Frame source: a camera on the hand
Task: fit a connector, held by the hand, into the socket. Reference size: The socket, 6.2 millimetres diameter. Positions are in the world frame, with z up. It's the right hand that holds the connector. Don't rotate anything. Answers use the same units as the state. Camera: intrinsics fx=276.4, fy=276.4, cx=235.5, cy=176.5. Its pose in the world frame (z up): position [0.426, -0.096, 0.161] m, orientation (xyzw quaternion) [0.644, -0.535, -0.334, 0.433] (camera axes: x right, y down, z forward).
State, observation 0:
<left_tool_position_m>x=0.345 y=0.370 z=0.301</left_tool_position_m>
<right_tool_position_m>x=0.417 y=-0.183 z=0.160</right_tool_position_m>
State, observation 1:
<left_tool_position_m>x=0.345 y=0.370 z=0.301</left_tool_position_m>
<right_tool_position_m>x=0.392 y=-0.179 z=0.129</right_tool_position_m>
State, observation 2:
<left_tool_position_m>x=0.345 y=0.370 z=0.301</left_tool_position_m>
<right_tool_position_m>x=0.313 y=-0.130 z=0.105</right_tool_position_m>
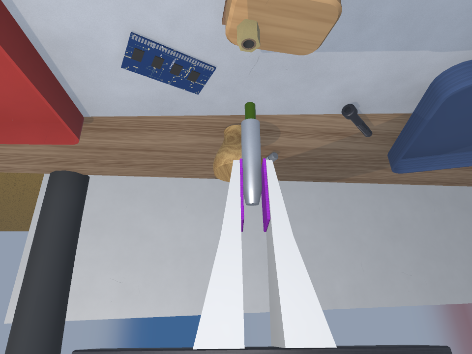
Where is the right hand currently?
x=0.313 y=-0.130 z=0.105
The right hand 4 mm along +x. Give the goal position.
x=0.317 y=-0.130 z=0.105
